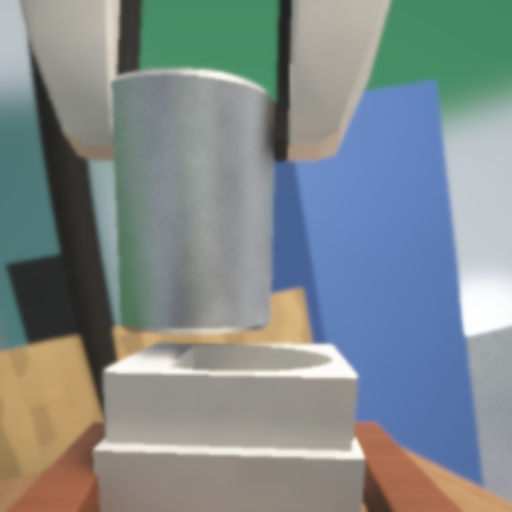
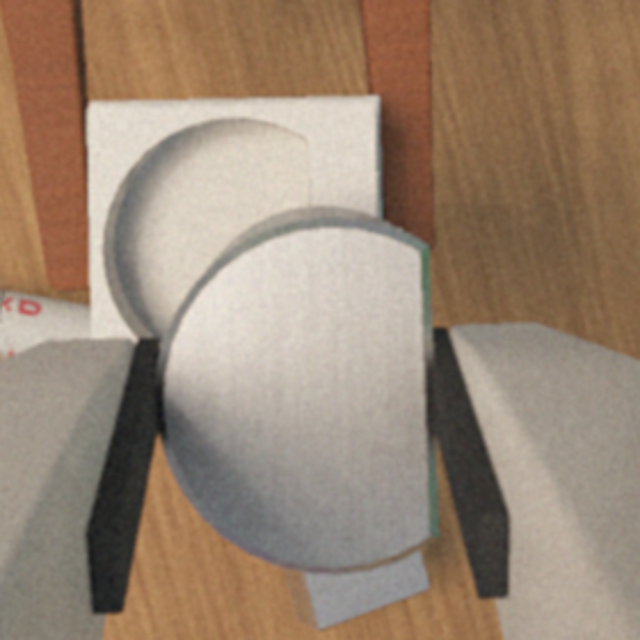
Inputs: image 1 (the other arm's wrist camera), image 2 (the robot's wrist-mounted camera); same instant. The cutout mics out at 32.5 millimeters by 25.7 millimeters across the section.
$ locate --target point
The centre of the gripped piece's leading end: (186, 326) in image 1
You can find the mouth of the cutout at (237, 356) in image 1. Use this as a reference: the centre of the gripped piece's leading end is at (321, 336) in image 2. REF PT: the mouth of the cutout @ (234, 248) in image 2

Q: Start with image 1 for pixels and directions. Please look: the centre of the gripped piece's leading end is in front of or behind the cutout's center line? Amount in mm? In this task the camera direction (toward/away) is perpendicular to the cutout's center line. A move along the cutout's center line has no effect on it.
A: 12 mm behind
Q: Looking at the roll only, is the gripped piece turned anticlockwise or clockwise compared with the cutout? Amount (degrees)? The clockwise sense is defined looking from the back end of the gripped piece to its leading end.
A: 1° anticlockwise
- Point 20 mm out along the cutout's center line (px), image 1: (238, 233)
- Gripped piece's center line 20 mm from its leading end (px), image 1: (185, 214)
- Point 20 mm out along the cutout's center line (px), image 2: (225, 261)
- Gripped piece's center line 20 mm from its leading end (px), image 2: (326, 363)
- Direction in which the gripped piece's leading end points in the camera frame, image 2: [-0.02, 0.02, 1.00]
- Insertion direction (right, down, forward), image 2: [-0.02, 0.02, 1.00]
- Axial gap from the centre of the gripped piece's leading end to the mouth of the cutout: 4 mm
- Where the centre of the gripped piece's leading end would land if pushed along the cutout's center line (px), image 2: (320, 332)
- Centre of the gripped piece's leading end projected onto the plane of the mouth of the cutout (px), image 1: (186, 347)
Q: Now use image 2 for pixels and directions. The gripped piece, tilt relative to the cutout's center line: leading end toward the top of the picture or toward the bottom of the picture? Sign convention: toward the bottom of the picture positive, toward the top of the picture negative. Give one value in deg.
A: 0
